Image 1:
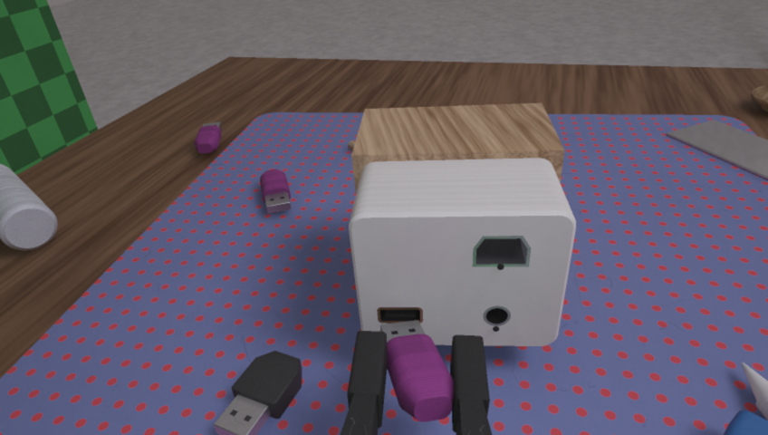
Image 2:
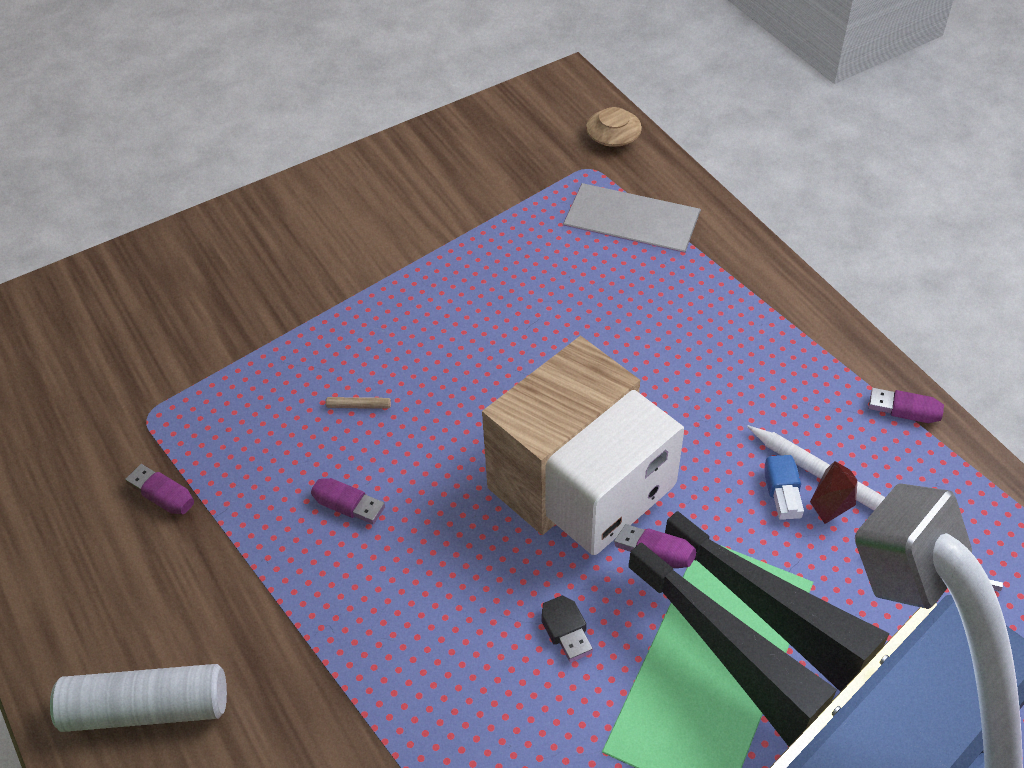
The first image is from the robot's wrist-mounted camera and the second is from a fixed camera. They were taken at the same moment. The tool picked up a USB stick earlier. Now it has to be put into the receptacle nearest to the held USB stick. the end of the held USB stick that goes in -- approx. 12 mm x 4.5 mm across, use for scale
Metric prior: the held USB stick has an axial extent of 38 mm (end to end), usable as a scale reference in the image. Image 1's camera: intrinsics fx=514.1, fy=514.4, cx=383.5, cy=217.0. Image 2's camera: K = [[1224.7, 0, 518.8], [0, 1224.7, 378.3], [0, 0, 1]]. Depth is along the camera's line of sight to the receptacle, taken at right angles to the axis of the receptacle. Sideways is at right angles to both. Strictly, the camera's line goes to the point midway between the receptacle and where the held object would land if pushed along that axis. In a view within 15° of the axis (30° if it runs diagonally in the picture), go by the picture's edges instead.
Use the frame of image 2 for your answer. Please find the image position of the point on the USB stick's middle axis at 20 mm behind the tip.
[657, 546]
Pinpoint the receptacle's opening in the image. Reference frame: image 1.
[400, 315]
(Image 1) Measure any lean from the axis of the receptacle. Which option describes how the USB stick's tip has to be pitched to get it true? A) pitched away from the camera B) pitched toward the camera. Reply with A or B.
B
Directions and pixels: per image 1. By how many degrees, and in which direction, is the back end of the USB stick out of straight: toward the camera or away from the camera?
16.1°, toward the camera
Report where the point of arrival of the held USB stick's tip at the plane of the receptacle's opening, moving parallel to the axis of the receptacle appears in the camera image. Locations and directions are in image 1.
[400, 315]
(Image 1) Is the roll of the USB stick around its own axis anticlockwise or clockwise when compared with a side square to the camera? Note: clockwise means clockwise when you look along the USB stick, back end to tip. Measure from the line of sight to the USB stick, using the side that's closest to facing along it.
Clockwise
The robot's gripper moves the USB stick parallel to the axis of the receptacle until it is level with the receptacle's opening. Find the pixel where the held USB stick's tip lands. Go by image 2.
[611, 528]
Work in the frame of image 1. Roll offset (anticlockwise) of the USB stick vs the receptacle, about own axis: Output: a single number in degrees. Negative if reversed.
-2.7
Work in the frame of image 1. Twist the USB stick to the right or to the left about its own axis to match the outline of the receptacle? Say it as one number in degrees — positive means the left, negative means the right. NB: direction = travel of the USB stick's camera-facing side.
2.7
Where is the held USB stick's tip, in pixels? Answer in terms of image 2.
[620, 535]
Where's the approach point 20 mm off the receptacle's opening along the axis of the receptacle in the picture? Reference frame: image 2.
[642, 553]
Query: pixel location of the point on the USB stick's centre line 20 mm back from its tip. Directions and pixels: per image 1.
[415, 366]
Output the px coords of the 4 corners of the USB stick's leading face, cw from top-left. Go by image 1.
[380, 324], [418, 319], [418, 332], [380, 337]
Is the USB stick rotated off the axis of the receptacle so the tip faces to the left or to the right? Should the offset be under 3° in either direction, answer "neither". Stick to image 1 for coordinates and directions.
Left
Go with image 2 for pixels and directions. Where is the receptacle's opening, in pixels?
[611, 528]
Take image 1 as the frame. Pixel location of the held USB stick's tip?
[399, 328]
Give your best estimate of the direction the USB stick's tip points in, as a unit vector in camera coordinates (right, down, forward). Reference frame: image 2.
[-0.84, -0.21, 0.50]
